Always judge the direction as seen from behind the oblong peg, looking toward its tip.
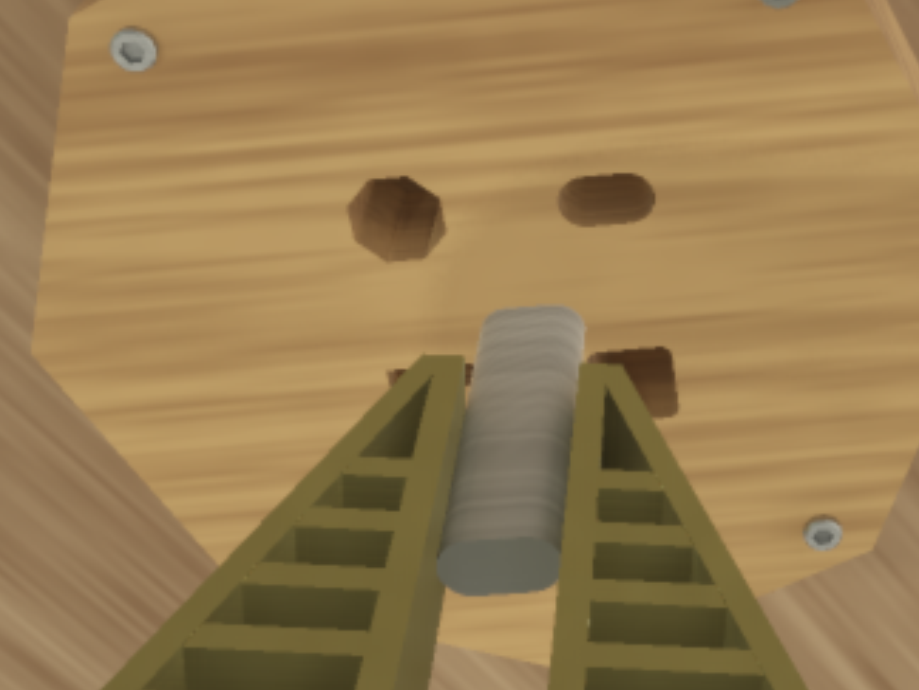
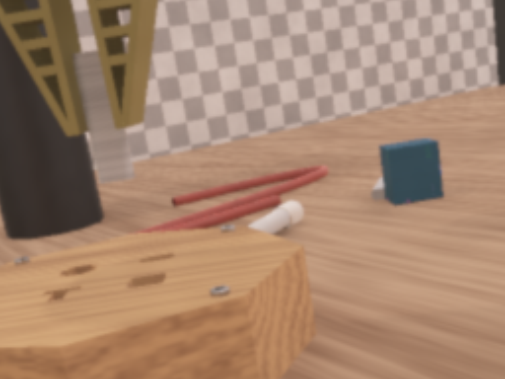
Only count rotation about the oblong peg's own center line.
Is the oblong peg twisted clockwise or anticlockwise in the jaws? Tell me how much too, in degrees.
anticlockwise, 9°

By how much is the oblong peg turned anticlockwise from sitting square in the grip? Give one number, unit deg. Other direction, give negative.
9

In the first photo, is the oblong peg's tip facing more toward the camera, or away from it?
away
